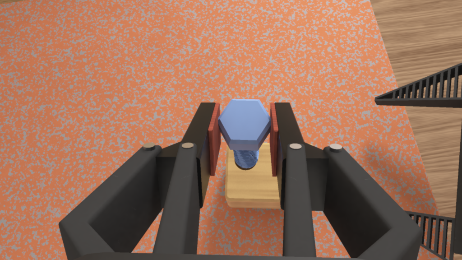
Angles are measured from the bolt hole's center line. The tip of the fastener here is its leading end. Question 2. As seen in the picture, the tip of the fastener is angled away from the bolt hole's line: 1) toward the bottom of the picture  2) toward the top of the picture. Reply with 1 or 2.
1
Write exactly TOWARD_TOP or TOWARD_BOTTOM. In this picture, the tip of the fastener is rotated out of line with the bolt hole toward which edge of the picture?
TOWARD_BOTTOM
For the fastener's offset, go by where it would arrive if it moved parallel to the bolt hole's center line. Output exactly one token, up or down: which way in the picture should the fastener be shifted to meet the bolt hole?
up
